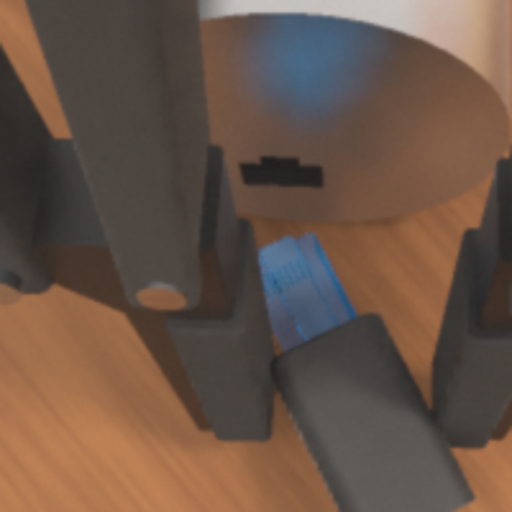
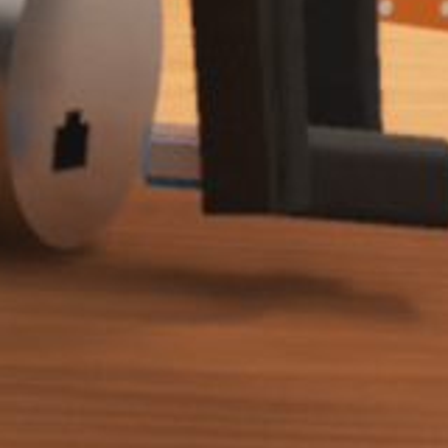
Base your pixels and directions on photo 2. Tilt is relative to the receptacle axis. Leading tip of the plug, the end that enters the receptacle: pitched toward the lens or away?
Toward the lens
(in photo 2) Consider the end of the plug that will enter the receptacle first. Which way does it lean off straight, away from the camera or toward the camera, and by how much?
Toward the camera, 28°
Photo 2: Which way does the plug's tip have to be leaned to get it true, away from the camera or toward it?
Away
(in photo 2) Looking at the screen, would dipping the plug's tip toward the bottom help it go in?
No
